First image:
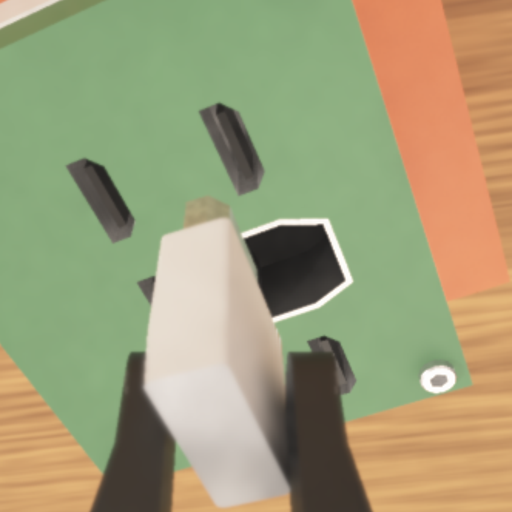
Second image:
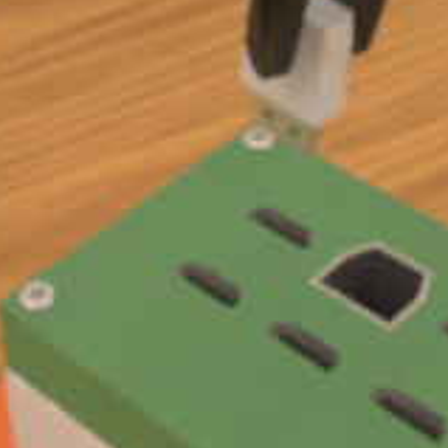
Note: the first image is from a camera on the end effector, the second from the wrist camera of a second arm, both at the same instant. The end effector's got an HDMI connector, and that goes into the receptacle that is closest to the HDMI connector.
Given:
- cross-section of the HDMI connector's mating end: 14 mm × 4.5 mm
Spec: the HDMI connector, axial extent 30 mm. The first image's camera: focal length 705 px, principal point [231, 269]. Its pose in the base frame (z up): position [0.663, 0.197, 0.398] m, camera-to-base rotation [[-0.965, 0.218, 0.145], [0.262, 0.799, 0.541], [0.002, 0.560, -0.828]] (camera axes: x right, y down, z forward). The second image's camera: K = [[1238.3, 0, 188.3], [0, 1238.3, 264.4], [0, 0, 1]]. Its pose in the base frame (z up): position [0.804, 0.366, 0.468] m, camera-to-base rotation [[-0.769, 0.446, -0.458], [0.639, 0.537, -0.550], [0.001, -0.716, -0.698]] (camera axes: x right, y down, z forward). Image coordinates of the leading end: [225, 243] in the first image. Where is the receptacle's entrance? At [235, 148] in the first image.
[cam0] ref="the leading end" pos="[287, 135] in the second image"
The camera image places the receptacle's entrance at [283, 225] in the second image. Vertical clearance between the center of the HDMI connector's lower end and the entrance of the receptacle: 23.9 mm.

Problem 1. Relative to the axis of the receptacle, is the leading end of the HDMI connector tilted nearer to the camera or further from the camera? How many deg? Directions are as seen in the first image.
2.8° nearer

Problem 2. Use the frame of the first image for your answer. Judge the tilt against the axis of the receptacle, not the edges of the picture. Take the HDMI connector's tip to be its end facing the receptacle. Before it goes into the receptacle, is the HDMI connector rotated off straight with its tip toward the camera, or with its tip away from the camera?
It's rotated with its tip toward the camera.

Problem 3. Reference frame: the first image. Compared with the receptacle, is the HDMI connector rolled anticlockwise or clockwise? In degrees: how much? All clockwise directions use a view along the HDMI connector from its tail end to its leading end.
3.3° clockwise

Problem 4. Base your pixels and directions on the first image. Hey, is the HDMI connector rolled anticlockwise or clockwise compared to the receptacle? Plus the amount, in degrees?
3.3° clockwise

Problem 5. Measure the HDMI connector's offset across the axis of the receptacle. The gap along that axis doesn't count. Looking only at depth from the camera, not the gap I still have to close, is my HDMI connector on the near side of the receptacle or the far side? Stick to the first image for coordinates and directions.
It's on the far side.

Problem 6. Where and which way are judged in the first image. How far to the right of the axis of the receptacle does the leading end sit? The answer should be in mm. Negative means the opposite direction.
-1.3

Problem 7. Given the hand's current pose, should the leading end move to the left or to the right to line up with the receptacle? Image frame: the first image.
Right

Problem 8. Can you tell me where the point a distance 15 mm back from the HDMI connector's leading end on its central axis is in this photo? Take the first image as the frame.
[224, 327]

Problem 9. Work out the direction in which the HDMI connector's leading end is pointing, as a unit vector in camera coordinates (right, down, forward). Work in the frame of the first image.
[0.00, -0.60, 0.80]

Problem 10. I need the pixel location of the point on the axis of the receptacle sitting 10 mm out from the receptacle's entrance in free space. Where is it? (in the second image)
[286, 187]

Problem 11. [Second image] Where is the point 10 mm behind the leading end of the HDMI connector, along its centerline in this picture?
[291, 92]

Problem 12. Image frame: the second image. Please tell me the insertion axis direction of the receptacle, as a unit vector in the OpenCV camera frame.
[0.00, 0.72, 0.70]

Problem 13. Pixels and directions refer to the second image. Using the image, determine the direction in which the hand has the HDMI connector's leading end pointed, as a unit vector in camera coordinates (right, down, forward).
[-0.01, 0.68, 0.73]

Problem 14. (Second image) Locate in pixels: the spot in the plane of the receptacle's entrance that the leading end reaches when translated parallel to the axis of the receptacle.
[280, 231]

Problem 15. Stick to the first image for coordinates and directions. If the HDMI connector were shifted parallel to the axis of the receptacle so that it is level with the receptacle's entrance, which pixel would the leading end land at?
[226, 156]

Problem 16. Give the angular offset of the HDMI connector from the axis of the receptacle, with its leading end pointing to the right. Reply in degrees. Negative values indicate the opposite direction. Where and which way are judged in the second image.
-1.1

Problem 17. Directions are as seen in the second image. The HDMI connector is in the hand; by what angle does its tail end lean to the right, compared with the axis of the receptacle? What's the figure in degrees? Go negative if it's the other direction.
1.1
